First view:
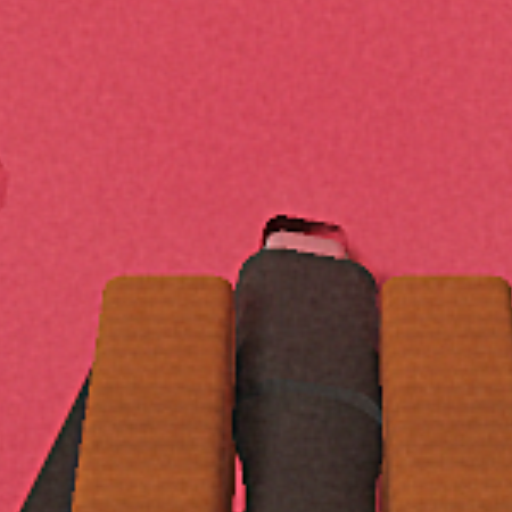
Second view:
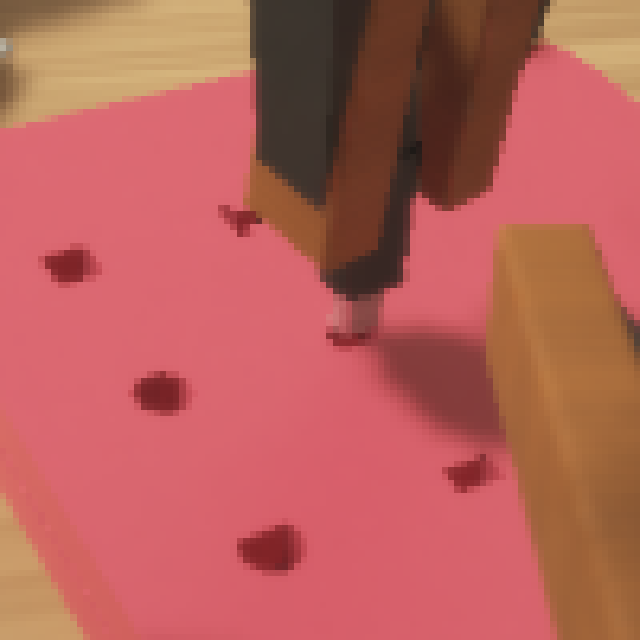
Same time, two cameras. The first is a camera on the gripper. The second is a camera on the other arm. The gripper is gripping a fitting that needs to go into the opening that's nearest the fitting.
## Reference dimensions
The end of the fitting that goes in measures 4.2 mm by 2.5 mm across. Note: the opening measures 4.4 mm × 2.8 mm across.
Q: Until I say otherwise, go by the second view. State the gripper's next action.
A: It's lined up and straight, so push it straight in.

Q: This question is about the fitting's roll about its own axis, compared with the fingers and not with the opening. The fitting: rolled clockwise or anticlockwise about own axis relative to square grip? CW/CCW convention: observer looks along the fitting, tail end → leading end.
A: clockwise
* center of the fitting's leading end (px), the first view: (304, 256)
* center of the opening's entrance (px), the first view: (303, 243)
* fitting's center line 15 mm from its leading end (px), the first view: (307, 393)
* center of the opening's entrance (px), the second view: (353, 334)
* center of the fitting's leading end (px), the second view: (355, 322)
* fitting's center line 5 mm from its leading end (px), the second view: (361, 276)
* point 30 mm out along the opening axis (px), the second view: (394, 30)
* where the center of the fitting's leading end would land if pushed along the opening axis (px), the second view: (353, 334)
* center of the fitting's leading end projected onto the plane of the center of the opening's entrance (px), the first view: (303, 245)
